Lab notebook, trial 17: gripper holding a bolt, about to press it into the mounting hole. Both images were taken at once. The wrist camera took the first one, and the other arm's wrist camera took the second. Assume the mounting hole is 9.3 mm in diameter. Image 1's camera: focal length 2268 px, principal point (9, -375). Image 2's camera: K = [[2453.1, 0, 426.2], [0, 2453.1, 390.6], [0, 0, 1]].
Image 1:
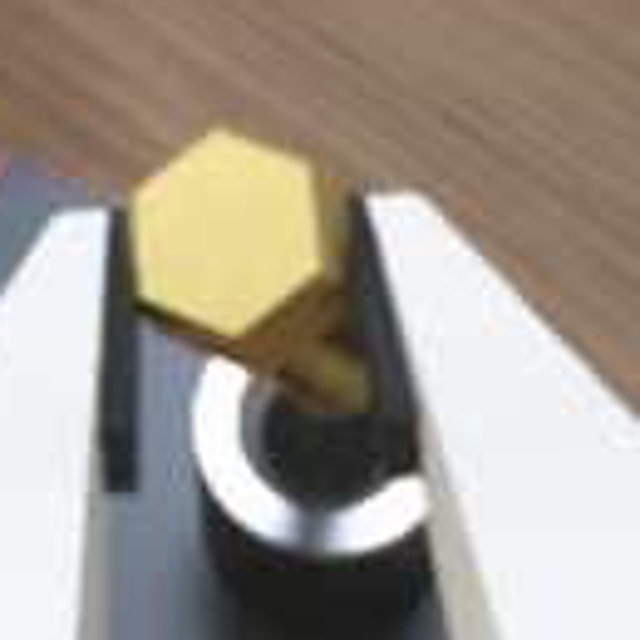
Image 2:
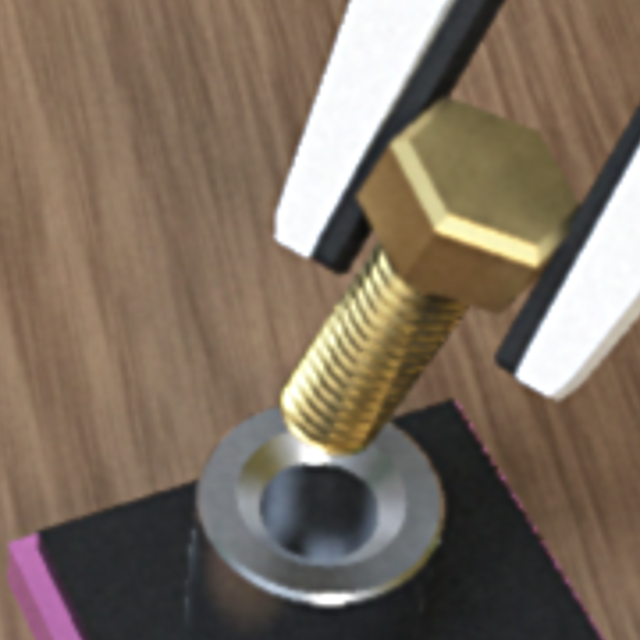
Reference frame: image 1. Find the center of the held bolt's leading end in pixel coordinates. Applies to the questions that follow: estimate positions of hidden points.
(333, 361)

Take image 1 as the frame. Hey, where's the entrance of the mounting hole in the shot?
(323, 423)

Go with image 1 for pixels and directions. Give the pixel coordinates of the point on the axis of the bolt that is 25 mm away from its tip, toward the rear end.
(239, 248)

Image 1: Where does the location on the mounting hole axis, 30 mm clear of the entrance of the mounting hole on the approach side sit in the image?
(322, 213)

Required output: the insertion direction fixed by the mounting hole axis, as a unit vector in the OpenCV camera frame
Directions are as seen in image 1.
[0.10, 0.69, 0.71]

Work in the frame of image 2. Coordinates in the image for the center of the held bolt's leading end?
(326, 415)

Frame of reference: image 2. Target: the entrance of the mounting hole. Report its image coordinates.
(321, 495)

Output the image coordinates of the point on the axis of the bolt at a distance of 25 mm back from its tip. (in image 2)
(473, 203)

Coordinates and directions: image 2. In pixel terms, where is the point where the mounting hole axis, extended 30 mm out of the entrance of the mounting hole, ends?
(367, 234)

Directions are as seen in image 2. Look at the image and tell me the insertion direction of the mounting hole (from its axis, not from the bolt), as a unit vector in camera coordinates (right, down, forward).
[-0.13, 0.62, 0.77]

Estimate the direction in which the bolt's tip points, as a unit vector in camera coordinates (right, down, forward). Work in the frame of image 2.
[-0.42, 0.57, 0.70]

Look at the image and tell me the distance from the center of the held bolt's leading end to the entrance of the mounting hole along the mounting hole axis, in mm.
9.6 mm

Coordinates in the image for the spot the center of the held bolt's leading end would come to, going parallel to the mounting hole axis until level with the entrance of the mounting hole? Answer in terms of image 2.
(313, 492)

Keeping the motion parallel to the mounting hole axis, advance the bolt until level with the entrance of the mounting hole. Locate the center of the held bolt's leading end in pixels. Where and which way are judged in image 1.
(333, 422)

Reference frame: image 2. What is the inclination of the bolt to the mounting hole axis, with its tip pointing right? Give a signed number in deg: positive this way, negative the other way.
-17

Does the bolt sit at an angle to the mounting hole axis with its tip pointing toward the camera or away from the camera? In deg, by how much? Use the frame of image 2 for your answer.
Toward, 2°

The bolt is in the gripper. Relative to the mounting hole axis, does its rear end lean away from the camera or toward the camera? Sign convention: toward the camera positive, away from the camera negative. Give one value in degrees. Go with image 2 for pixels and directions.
-2

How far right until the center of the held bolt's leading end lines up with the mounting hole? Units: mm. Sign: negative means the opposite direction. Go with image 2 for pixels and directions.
+0.7

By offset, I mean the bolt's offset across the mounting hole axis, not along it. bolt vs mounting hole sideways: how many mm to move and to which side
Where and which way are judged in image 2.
0.7 mm, right
